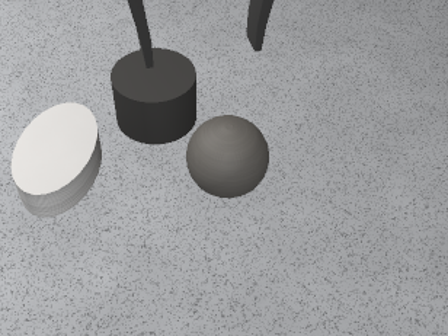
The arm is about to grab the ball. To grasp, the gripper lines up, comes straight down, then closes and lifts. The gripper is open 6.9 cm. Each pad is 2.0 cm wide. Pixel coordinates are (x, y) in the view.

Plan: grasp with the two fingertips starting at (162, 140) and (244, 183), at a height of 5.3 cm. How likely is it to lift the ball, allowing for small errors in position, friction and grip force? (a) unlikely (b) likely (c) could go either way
a
